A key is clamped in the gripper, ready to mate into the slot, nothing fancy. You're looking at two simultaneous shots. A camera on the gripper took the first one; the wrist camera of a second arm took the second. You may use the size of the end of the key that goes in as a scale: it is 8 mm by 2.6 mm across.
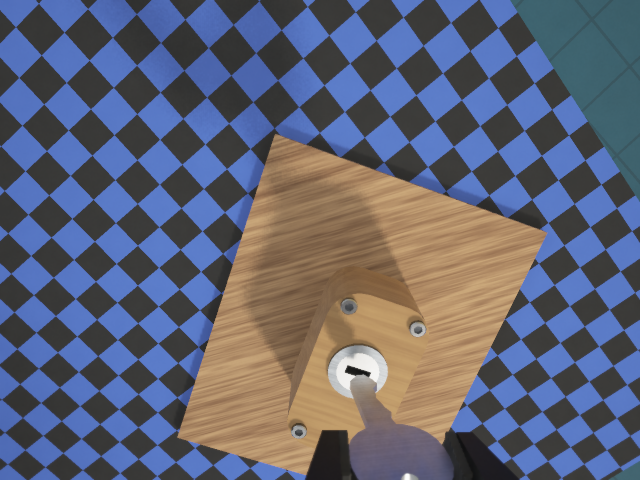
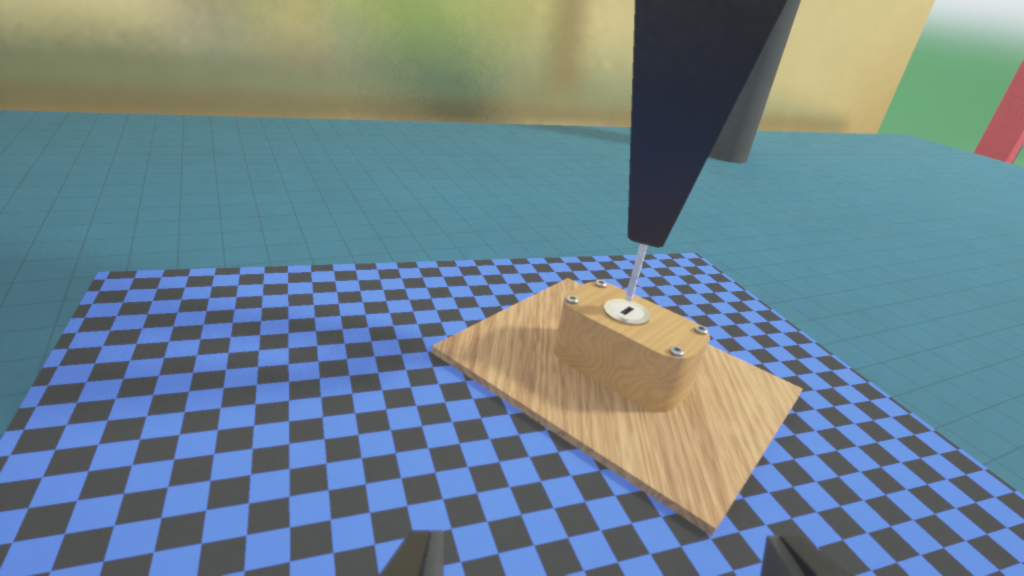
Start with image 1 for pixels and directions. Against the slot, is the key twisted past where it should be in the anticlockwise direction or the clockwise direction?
anticlockwise
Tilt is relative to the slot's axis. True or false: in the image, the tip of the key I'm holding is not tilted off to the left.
False
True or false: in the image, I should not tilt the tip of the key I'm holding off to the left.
True
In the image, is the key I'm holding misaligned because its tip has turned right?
No
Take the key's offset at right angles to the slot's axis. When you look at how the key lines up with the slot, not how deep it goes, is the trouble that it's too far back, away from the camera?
No
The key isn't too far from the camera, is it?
No, it isn't.
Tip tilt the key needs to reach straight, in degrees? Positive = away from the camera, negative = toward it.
+2°
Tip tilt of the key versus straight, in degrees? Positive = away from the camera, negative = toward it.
-2°
